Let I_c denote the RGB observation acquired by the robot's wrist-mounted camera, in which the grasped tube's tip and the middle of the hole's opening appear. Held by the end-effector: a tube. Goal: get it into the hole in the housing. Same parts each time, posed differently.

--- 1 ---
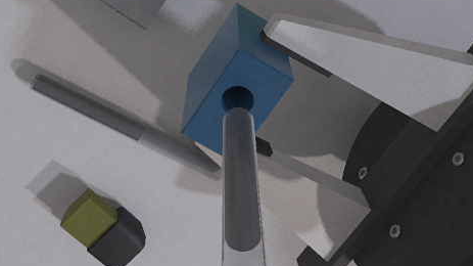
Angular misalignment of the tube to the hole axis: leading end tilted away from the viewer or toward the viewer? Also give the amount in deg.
0 degrees
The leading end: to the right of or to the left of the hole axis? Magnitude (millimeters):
0 mm
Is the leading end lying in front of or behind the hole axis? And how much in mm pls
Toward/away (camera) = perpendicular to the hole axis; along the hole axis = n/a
0 mm
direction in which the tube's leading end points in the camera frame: [0.00, -0.34, 0.94]

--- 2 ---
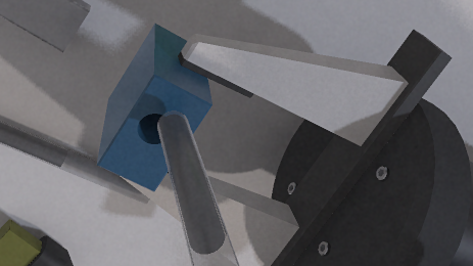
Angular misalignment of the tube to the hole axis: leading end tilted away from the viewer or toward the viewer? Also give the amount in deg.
0 degrees
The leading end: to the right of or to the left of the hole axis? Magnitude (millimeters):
5 mm right
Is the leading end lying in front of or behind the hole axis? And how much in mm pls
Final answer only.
4 mm in front
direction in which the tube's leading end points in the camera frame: [-0.22, -0.33, 0.92]

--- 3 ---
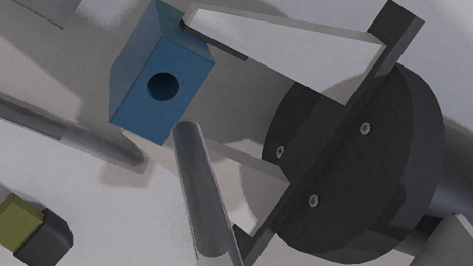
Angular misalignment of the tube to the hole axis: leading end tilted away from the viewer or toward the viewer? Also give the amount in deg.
1 degree away
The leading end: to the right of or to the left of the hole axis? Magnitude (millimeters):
4 mm right
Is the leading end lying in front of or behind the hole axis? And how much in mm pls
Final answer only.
3 mm behind
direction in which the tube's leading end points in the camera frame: [-0.18, -0.31, 0.94]

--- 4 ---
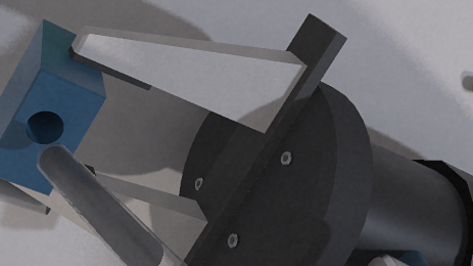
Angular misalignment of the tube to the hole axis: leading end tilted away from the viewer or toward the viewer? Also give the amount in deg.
4 degrees away
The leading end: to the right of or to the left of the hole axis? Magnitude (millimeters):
2 mm right
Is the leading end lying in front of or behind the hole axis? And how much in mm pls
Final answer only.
4 mm behind
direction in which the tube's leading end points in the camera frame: [-0.59, -0.24, 0.77]
